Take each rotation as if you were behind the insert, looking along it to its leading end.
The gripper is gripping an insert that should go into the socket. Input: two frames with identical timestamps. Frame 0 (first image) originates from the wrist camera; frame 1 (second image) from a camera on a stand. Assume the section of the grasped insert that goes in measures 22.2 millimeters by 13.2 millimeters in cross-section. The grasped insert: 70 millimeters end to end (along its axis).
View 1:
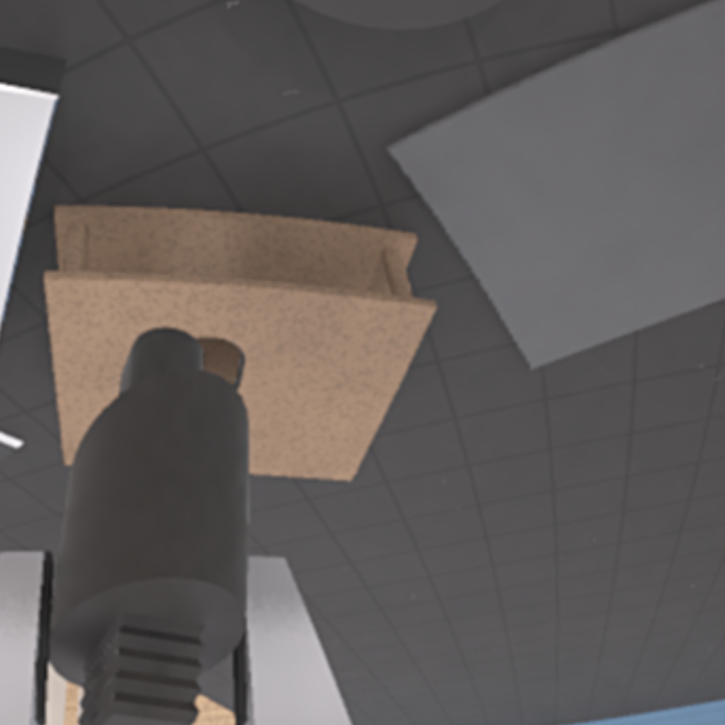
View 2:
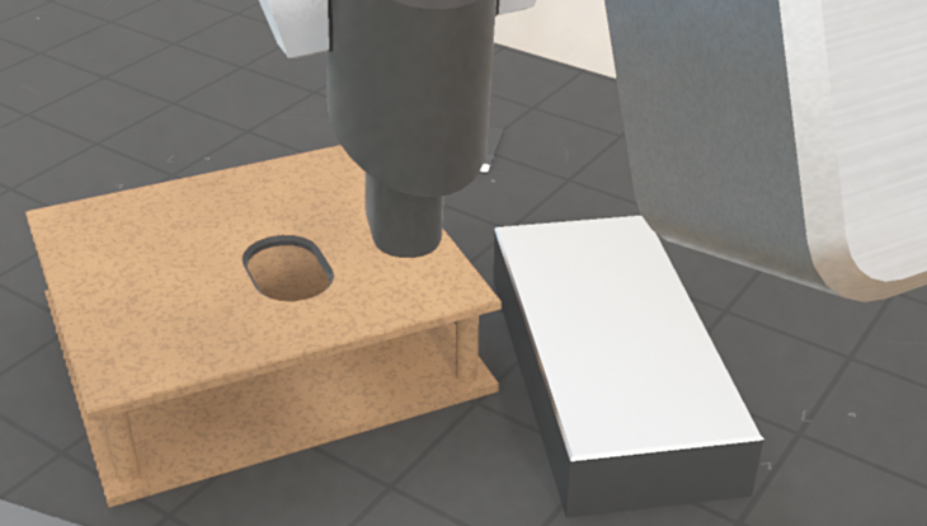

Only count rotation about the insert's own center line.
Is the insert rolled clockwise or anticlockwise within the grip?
Clockwise
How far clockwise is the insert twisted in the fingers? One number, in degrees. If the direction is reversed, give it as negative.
13
